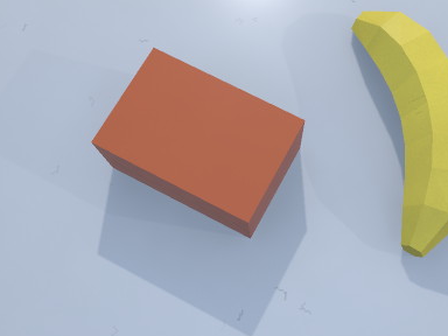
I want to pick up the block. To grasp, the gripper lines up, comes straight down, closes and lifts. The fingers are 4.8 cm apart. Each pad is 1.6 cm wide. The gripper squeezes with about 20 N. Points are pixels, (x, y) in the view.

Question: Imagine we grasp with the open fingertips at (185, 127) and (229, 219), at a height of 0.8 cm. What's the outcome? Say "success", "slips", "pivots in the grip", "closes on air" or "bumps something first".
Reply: bumps something first
